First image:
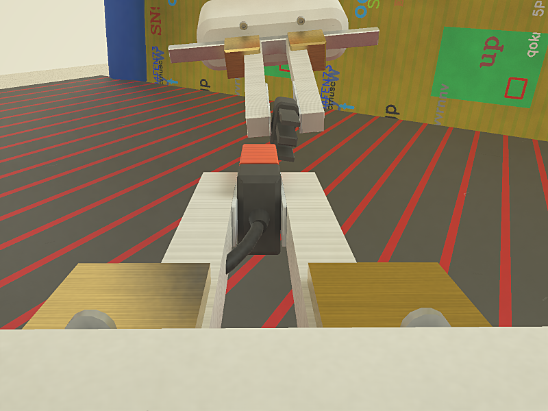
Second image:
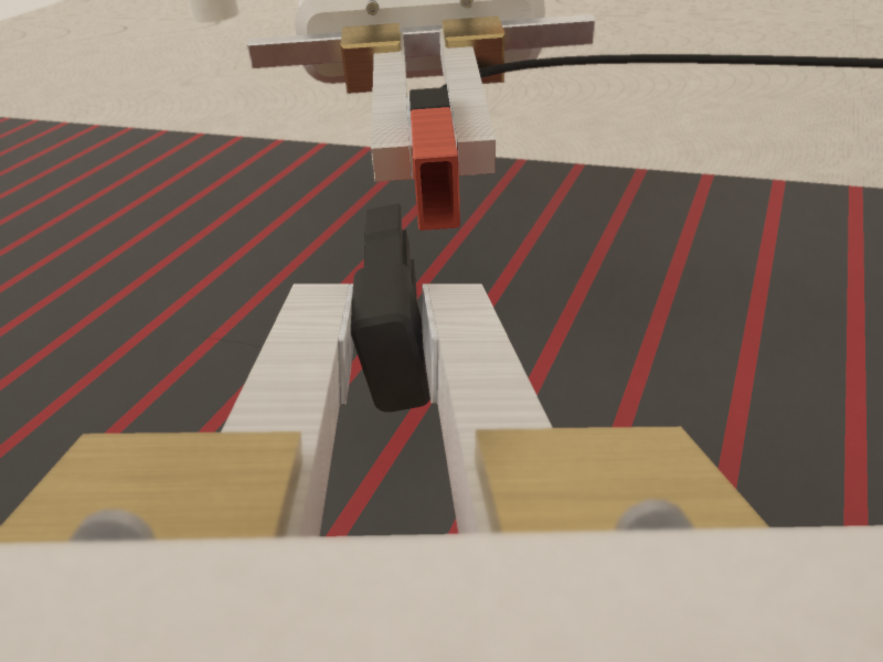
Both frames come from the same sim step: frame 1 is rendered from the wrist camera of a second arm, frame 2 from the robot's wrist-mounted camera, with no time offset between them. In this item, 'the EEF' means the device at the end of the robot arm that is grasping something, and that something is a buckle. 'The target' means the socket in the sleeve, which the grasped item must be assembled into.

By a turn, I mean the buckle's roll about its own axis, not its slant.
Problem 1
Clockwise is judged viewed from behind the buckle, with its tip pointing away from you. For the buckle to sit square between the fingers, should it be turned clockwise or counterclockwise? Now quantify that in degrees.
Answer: clockwise, 13°
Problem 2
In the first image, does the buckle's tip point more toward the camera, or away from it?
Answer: toward
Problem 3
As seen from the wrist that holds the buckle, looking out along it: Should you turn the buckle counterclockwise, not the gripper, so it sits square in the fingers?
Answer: no
